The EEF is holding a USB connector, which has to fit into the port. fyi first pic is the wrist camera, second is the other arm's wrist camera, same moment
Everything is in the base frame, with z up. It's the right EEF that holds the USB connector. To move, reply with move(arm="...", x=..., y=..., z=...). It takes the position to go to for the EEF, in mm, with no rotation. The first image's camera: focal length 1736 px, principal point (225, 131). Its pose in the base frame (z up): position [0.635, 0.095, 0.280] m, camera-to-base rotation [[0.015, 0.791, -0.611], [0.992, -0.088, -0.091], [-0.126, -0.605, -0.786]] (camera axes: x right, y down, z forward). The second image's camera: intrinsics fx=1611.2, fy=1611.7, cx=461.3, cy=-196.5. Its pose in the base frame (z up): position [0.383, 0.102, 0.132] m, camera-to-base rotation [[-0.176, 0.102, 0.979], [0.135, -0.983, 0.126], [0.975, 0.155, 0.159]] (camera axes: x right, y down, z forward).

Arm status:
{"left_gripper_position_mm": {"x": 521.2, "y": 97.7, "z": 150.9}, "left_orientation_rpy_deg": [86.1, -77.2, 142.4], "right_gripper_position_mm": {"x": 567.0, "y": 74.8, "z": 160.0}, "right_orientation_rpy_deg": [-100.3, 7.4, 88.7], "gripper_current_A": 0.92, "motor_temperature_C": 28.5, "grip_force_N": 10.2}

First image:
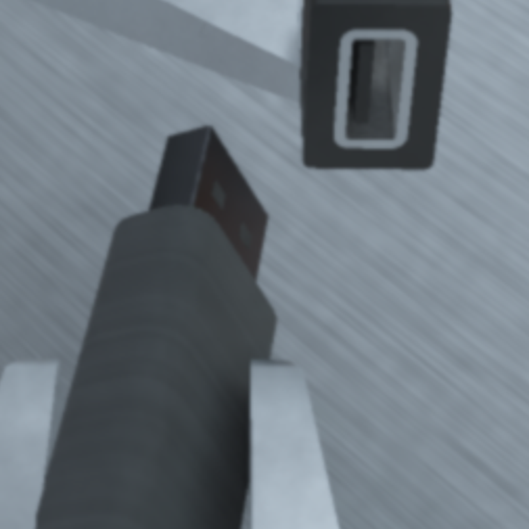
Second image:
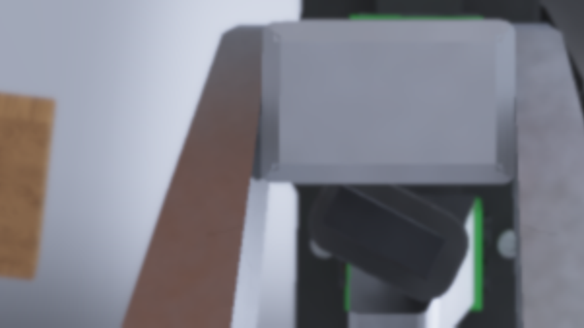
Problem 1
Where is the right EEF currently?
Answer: {"x": 567.0, "y": 74.8, "z": 160.0}
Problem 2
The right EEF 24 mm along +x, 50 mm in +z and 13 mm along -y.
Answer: move(arm="right", x=591.0, y=61.8, z=210.0)
